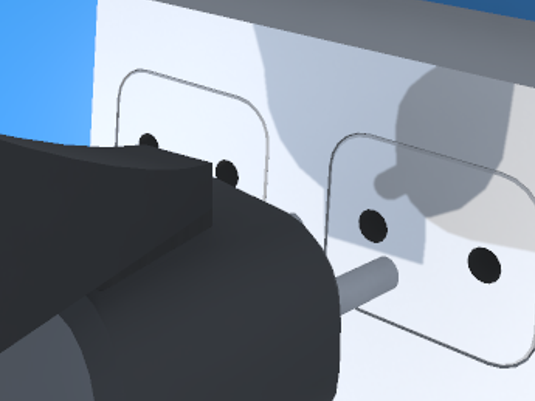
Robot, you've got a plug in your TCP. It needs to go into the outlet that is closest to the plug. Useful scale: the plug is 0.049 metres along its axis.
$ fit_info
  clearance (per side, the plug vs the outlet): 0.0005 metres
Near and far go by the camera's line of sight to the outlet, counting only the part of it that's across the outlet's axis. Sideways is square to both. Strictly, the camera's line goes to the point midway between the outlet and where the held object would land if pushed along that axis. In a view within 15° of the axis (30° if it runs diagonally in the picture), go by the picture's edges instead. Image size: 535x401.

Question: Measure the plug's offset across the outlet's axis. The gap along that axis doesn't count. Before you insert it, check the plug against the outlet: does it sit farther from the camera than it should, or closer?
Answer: Farther
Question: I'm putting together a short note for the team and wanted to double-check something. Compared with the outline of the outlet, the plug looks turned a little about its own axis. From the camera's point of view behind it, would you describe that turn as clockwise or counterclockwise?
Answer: Counterclockwise
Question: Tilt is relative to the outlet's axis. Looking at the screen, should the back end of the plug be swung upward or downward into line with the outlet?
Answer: downward
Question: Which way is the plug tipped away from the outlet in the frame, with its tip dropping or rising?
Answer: dropping
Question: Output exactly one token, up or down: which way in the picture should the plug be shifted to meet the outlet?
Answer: down
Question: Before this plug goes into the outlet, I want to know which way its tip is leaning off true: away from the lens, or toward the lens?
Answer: Toward the lens
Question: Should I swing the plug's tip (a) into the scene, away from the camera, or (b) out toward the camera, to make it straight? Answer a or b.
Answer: a
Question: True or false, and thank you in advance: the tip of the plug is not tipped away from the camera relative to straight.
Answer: True
